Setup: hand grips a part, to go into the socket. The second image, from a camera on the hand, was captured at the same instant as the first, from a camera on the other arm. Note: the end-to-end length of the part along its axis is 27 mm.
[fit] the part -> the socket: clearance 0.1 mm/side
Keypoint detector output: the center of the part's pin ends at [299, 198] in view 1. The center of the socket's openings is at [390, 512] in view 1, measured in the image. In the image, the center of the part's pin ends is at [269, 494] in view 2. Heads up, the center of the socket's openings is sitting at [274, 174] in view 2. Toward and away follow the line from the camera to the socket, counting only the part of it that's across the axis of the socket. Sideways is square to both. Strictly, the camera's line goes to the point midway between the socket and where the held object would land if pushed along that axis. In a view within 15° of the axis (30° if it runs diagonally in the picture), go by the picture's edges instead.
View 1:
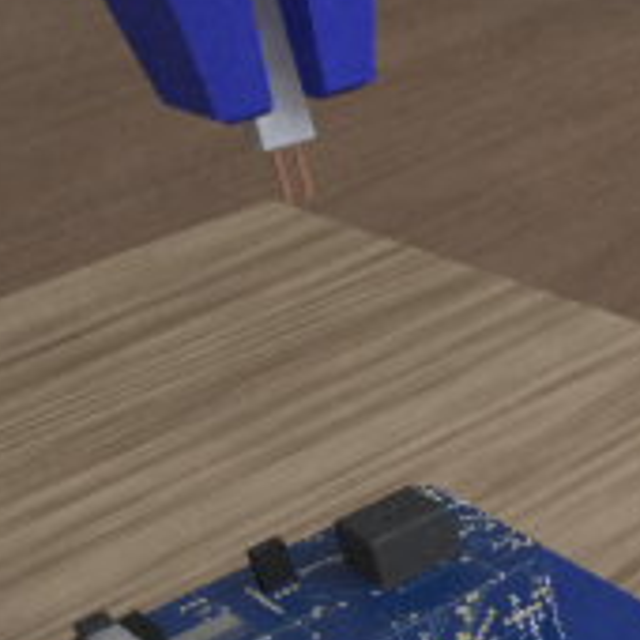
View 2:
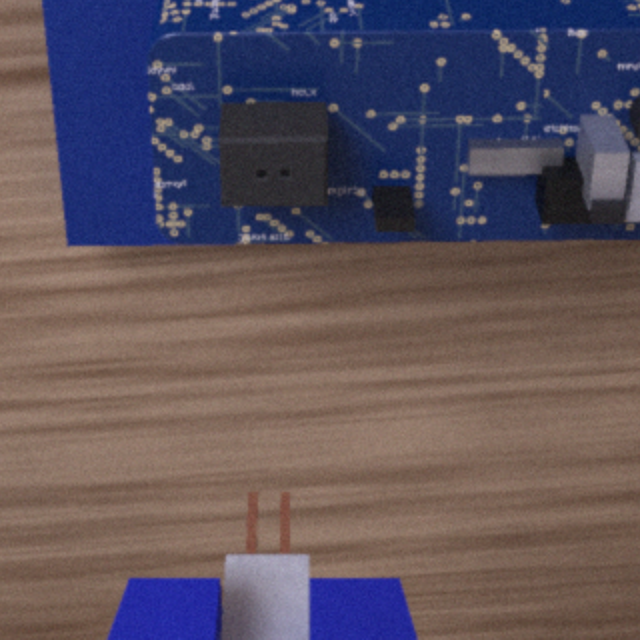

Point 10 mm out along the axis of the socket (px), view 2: [274, 235]
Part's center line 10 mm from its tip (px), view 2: [266, 617]

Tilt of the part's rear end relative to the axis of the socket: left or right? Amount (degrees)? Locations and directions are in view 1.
0 deg
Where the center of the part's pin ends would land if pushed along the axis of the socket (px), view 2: [271, 178]

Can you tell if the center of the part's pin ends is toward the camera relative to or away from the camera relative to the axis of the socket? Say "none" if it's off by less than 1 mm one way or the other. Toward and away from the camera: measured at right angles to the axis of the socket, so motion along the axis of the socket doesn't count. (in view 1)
none
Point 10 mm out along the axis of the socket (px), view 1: [370, 442]
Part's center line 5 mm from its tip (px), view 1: [285, 153]
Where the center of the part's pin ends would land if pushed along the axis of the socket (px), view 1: [390, 510]
